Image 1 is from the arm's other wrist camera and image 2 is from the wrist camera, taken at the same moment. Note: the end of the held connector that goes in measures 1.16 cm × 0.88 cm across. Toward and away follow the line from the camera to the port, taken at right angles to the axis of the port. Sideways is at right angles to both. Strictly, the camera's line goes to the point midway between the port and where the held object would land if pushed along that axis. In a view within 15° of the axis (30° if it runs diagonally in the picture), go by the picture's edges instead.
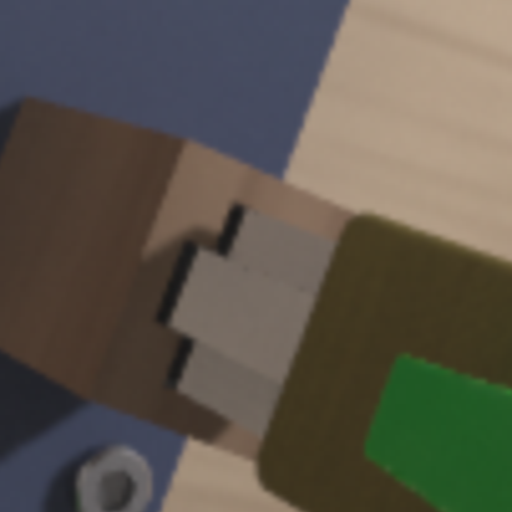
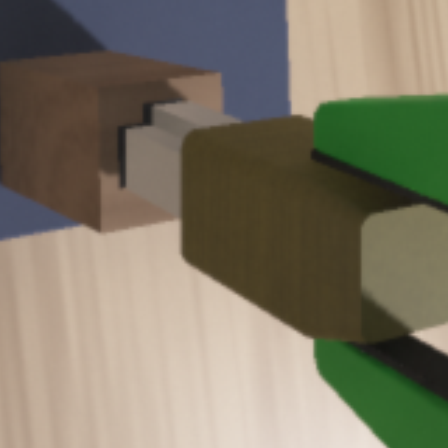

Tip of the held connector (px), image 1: (252, 313)
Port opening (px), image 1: (243, 310)
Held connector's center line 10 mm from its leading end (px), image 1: (338, 354)
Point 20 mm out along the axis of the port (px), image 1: (410, 379)
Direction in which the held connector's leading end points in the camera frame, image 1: [-0.48, 0.00, 0.88]
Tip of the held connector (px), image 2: (170, 151)
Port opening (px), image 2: (163, 150)
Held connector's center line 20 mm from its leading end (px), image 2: (273, 199)
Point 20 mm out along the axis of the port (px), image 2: (268, 184)
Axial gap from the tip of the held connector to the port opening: 1 mm
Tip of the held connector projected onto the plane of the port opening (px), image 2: (163, 149)
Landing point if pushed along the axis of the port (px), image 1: (241, 309)

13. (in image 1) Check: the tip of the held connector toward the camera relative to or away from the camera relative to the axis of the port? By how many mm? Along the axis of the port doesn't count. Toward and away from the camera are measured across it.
0 mm

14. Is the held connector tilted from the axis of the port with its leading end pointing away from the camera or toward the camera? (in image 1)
Toward

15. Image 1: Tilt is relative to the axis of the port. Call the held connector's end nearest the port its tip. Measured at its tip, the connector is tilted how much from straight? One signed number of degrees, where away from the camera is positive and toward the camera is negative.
-4°
